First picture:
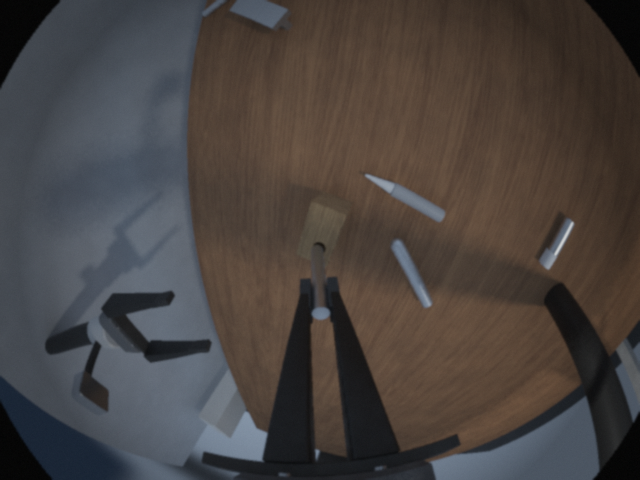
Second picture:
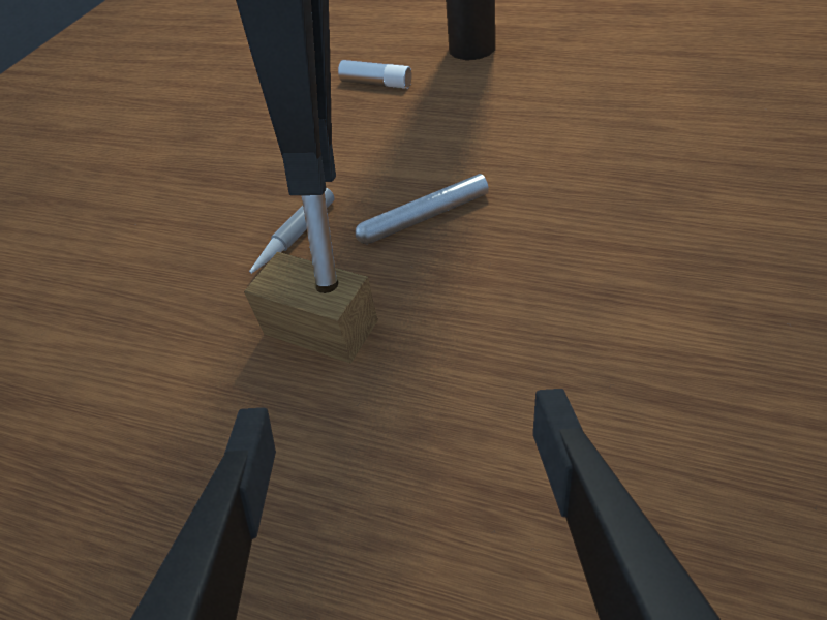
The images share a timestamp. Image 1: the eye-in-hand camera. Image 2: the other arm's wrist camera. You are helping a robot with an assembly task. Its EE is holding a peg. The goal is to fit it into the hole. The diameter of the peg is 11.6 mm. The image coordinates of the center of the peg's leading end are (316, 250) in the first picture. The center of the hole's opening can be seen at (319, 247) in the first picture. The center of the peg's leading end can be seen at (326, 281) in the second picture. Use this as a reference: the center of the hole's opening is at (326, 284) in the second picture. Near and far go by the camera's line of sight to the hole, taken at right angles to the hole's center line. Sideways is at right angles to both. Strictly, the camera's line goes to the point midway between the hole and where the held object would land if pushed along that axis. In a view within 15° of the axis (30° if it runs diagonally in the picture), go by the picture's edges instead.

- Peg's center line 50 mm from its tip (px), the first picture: (318, 282)
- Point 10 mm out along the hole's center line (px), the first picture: (316, 253)
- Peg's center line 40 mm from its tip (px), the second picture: (315, 211)
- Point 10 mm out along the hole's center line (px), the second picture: (322, 271)
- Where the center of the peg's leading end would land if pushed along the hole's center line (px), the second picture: (327, 285)
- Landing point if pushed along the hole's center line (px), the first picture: (318, 248)
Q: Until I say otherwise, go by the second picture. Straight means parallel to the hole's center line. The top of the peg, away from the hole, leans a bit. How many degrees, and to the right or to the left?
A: 8° to the right
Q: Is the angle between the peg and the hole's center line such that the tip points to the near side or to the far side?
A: Near side
